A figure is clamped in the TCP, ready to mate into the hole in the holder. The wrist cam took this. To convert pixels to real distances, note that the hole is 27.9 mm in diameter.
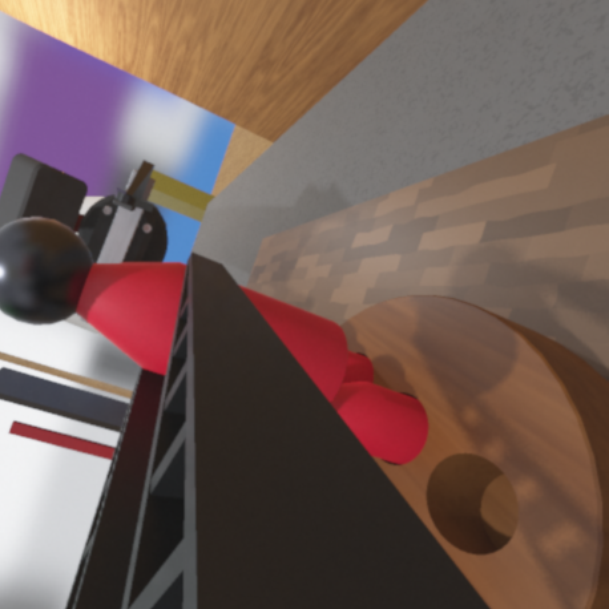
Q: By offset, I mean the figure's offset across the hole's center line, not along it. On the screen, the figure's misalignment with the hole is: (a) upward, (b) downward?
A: (a) upward

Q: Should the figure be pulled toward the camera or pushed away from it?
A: pushed

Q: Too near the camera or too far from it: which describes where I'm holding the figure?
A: Too near the camera.
